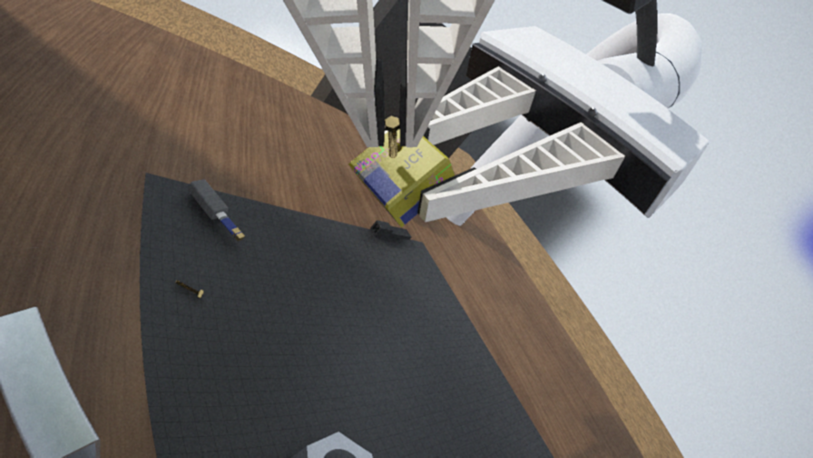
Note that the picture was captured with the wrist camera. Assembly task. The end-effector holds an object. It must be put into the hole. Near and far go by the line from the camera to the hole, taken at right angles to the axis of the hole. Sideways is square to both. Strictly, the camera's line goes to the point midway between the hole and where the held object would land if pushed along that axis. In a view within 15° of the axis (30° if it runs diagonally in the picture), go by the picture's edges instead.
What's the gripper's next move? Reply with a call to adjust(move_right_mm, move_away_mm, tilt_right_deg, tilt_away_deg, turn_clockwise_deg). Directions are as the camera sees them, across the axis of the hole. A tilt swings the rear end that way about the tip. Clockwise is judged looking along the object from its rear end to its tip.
adjust(2.4, 5.6, -15, 8, 0)

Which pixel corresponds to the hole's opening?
(396, 147)

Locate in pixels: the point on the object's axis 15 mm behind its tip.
(392, 128)

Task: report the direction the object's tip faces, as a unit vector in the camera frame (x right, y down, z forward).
[-0.02, 0.39, 0.92]

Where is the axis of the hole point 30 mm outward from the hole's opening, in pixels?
(367, 92)

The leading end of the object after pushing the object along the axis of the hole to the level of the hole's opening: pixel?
(396, 161)

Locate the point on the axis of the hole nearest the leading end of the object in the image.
(393, 140)

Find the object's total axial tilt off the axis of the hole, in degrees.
17°
